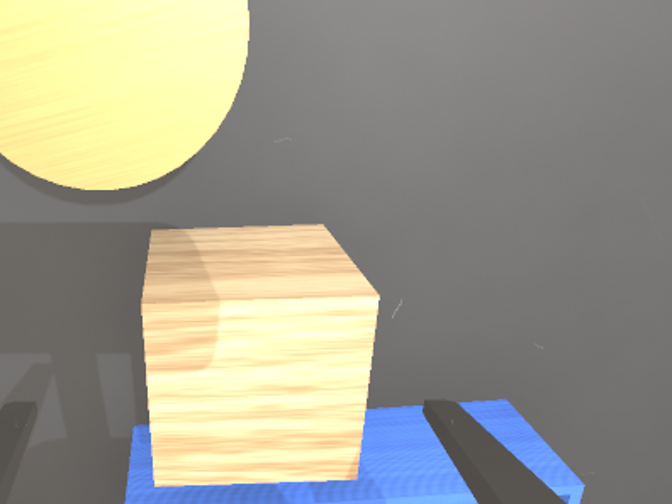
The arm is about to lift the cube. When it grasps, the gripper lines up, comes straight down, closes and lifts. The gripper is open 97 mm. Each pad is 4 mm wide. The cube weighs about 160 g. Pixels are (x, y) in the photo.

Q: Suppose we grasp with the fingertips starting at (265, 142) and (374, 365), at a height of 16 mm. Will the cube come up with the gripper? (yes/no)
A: no
